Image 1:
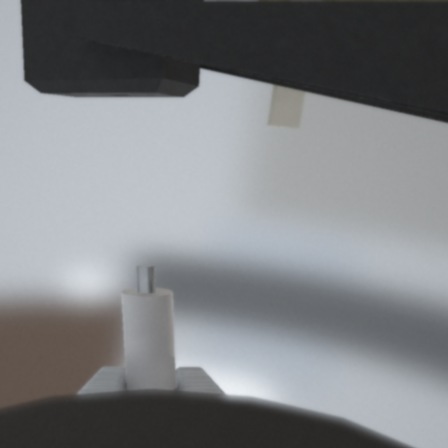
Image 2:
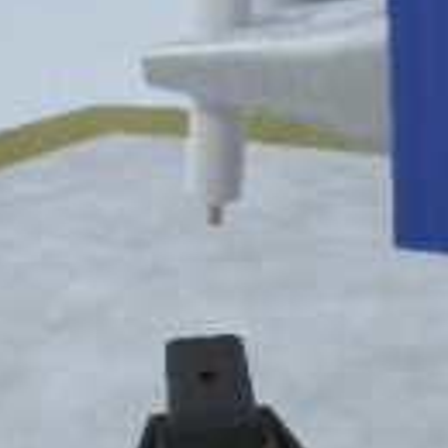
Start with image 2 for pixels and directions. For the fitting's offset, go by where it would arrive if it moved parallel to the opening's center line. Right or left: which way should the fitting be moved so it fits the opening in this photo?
left
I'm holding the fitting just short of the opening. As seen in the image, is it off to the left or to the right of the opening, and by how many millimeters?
To the right, 2 mm
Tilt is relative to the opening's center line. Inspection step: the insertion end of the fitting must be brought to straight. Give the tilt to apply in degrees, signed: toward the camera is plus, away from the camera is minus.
7°
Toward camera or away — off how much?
7 mm toward the camera.
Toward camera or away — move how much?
7 mm away from the camera.
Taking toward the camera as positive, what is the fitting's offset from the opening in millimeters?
7 mm
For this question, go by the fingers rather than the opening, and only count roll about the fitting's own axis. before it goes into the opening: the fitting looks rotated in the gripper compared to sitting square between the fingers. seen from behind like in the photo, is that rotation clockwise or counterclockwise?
counterclockwise
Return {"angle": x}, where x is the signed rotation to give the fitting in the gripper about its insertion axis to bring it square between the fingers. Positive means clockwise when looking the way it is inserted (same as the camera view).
{"angle": 30}
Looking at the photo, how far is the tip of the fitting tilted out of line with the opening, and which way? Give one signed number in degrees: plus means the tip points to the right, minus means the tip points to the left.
-4°
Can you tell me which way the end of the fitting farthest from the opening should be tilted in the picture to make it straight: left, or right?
Left
